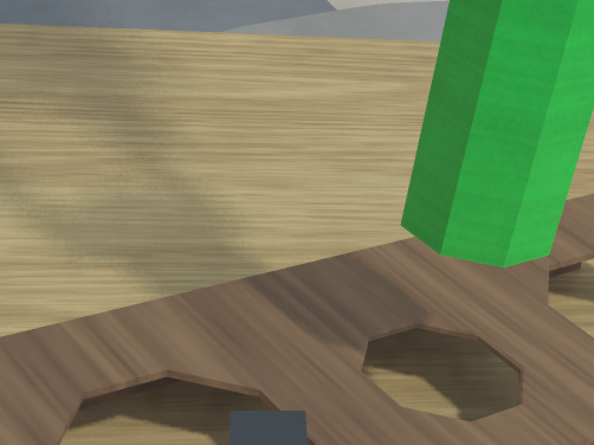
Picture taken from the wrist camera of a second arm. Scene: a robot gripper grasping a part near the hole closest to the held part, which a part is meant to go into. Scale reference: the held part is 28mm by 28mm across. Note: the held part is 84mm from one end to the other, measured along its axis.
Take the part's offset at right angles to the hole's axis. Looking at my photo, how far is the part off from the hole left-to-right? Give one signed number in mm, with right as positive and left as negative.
-0.8 mm
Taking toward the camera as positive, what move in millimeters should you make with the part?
-0.9 mm
